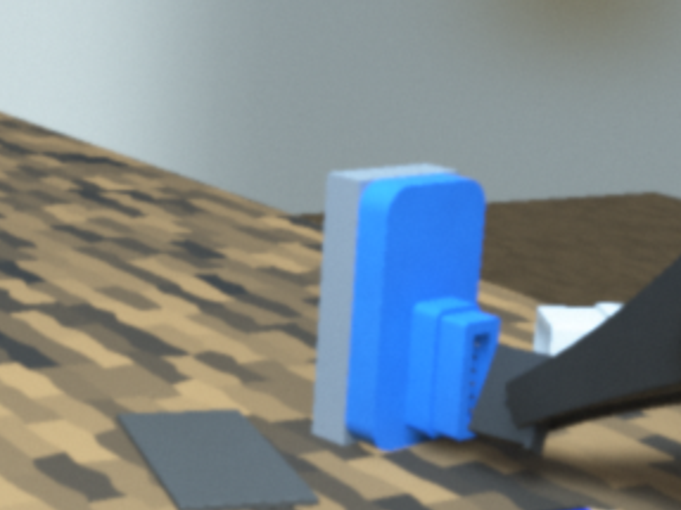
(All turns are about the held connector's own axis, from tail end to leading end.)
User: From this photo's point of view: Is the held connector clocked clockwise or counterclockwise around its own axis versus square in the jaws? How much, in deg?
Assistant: clockwise, 13°
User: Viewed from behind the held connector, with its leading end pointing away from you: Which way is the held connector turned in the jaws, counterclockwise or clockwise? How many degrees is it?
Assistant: clockwise, 13°
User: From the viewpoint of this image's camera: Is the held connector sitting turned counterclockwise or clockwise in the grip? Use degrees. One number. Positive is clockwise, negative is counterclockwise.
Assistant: +13
